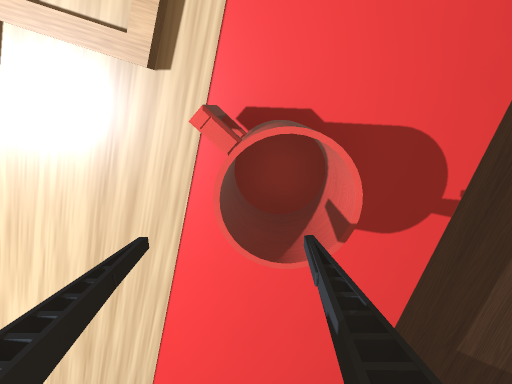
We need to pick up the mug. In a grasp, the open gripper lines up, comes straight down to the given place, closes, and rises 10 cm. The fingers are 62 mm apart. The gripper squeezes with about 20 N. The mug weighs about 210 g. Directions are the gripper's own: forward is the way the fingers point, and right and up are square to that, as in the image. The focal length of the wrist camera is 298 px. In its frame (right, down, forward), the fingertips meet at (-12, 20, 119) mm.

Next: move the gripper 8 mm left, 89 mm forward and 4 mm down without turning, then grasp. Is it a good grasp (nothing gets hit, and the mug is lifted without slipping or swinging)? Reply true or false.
true
